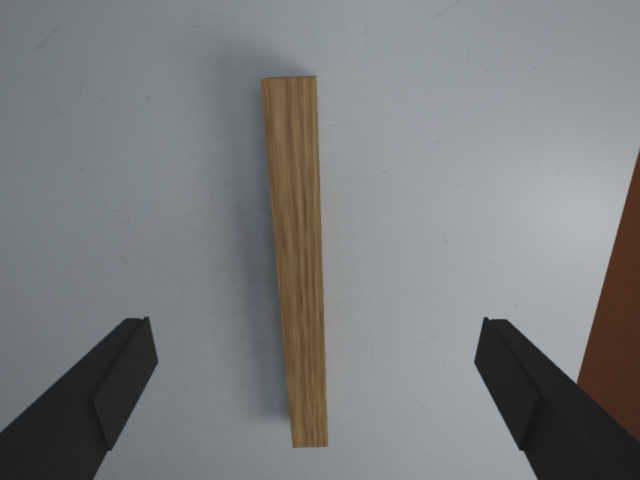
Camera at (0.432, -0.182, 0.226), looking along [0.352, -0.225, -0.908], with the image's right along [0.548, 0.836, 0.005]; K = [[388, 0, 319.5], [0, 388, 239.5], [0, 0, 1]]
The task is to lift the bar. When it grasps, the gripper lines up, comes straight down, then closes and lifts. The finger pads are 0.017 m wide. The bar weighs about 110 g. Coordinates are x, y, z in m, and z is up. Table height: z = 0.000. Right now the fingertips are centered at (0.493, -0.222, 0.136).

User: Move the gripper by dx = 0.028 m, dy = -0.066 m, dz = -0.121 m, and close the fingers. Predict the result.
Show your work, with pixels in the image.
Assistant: Open fingertips: (180, 291) and (328, 291)
Their height above the table: 0.015 m
Way in: clear.
The fingers overlap it by 0.012 m from their tips.
Width at the pads: 0.026 m
Once gripped, the pads press on it head-on.
Weight: about 110 g
Center of mass: (302, 292), 0.002 m horizontally from the middle of where it's gripped
The pads can hold that.
Answer: It's held firmly, and lifts cleanly.

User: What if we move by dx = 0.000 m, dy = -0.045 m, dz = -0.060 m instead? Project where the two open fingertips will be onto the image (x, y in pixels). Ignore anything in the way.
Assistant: (130, 298) and (337, 298)

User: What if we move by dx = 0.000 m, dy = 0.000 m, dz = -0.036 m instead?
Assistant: (190, 277) and (442, 278)

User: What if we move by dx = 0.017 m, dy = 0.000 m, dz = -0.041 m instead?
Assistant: (222, 301) and (456, 301)

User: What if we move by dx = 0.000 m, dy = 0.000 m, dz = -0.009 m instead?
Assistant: (164, 321) and (467, 322)

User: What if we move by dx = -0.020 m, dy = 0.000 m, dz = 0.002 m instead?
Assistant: (98, 294) and (450, 295)

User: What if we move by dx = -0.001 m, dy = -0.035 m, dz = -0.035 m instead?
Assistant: (121, 318) and (361, 318)
